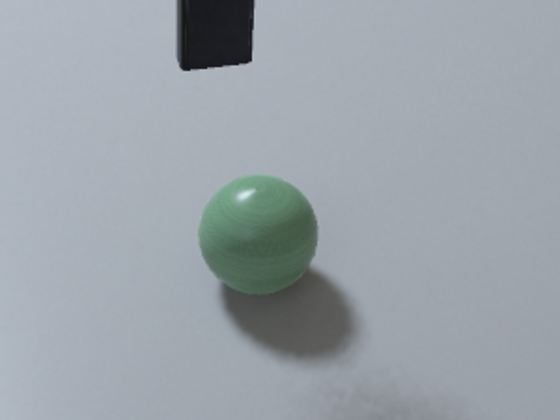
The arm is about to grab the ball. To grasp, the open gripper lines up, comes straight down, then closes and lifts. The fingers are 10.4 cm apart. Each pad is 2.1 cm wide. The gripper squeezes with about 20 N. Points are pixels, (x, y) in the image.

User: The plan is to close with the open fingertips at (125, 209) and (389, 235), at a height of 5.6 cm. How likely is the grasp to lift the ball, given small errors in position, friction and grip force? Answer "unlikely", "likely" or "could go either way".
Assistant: unlikely
